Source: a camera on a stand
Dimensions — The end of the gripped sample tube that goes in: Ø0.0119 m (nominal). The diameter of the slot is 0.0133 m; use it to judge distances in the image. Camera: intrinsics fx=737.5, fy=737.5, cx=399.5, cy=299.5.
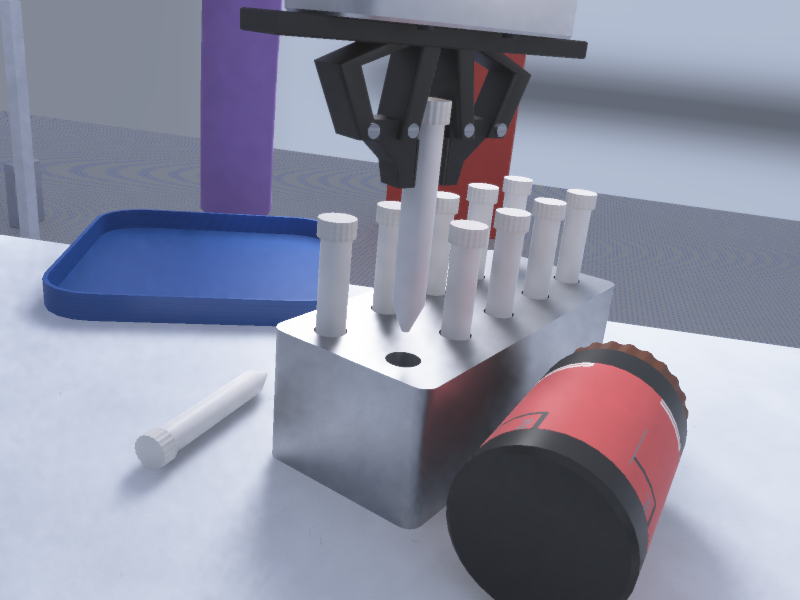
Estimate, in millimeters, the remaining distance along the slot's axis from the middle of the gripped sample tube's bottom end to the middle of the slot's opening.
11.0 mm
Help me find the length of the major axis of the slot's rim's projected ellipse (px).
36 px
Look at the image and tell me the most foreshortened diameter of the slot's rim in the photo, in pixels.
15 px
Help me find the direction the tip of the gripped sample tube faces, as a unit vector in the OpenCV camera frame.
[-0.09, 0.93, 0.35]
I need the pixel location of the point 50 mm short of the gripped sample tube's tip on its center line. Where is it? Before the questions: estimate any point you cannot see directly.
[419, 194]
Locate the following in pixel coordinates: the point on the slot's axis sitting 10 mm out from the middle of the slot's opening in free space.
[405, 334]
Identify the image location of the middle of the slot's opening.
[403, 359]
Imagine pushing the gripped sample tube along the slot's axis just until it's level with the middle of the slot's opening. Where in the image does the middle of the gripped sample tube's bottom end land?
[402, 358]
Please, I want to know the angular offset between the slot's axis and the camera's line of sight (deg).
65°
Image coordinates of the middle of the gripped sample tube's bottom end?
[405, 330]
